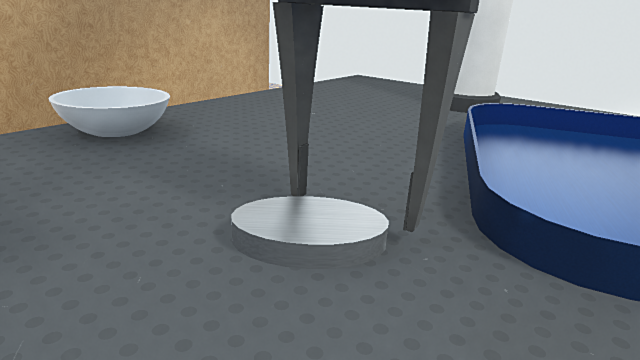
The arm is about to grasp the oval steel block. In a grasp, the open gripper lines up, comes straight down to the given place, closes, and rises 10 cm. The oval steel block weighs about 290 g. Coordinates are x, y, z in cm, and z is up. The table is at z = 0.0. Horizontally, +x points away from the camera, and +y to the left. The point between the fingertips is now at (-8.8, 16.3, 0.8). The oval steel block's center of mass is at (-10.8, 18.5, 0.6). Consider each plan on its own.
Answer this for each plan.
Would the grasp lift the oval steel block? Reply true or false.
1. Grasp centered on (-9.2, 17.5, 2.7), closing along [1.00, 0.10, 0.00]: false
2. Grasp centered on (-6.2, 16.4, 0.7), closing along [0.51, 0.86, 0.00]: false
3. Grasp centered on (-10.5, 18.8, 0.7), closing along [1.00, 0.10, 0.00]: true
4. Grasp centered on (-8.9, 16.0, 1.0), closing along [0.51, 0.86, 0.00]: false
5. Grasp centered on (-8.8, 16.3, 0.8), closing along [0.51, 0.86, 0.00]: false
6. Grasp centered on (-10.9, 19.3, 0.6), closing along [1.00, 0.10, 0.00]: true
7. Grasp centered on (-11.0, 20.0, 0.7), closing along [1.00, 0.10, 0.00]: true
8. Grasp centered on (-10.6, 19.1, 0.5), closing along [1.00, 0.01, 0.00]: true
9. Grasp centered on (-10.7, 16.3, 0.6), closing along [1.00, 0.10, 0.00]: true
